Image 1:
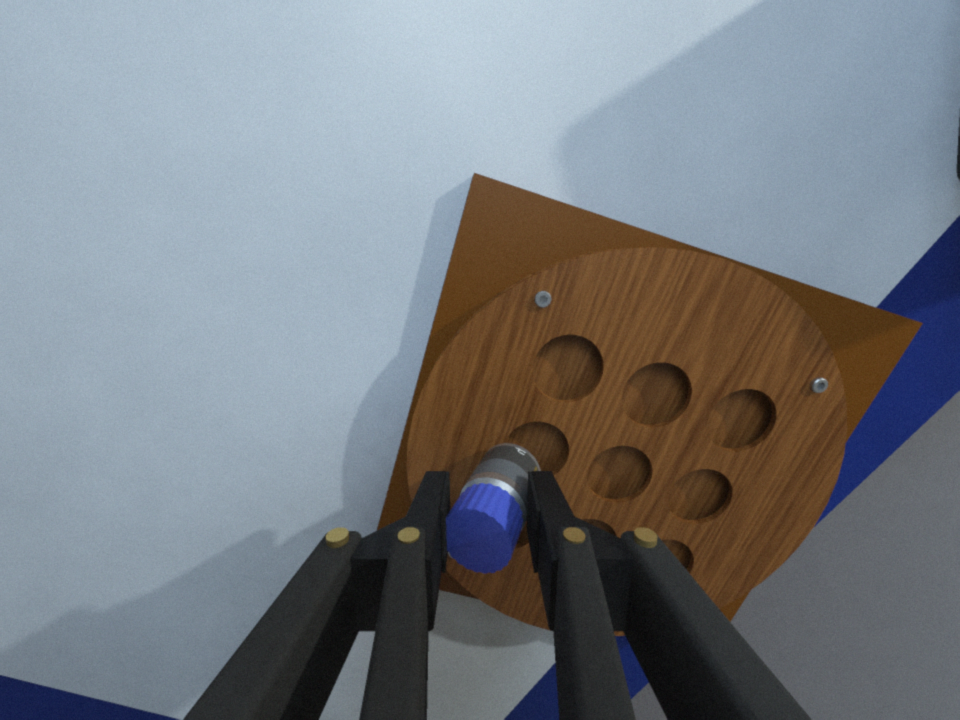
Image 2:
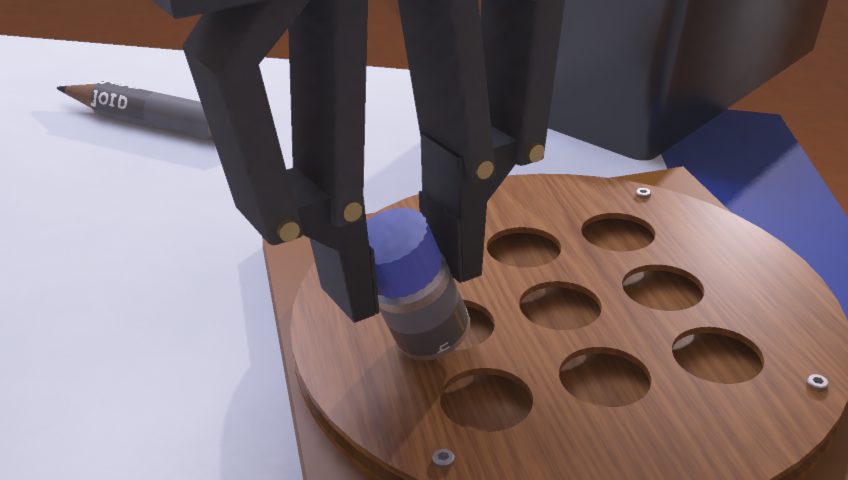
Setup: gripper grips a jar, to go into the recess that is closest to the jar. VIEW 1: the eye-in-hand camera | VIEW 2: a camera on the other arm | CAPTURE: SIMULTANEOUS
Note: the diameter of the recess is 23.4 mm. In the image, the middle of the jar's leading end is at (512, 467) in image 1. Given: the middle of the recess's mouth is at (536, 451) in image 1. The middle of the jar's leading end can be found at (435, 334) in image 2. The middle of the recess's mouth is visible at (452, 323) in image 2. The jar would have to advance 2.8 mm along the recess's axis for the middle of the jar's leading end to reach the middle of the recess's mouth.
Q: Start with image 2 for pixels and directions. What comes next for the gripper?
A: Tilt the jar's back end 16° right and 10° away from the camera, pivoting on its leading end. Move the jar 5 mm right and 8 mm away from the camera. Then push it straight in.
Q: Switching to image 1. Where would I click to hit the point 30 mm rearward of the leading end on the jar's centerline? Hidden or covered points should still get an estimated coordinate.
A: (485, 522)
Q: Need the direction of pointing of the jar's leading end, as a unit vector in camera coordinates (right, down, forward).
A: [0.32, -0.27, 0.91]
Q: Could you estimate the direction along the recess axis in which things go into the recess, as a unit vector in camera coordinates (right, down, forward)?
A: [0.00, -0.29, 0.96]
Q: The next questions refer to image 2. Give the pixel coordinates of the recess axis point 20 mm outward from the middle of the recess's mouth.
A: (451, 263)
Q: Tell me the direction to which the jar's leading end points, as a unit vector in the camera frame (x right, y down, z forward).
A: [0.31, 0.70, 0.64]
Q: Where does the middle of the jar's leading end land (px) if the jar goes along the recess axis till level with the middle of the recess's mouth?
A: (435, 342)
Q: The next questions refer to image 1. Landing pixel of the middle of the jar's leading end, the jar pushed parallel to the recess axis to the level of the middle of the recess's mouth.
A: (511, 463)
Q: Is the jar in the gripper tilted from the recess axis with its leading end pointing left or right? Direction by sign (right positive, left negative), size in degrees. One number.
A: 18
